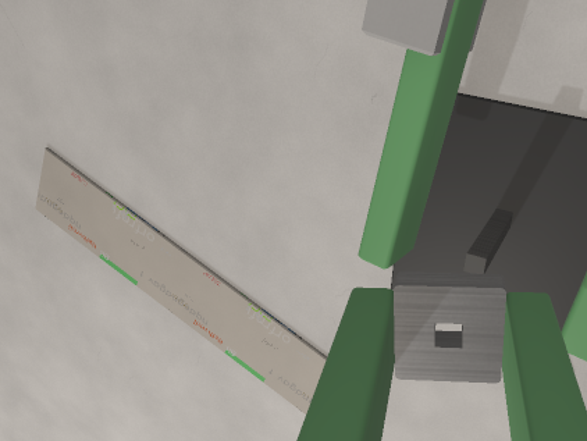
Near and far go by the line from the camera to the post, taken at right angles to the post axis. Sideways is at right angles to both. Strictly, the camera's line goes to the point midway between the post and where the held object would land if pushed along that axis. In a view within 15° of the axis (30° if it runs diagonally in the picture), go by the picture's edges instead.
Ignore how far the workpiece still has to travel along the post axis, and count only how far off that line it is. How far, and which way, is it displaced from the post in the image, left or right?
1.6 mm right
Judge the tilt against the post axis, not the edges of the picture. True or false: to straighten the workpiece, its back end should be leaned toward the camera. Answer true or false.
false
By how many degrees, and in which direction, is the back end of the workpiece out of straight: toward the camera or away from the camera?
10°, toward the camera
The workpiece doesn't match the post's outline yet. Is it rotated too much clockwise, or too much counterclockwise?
It's rotated too much counterclockwise.
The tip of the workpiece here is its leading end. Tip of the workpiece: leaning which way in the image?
Left
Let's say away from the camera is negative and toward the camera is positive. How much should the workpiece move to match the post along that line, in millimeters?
-1.9 mm
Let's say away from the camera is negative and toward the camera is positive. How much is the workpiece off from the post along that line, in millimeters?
+1.9 mm
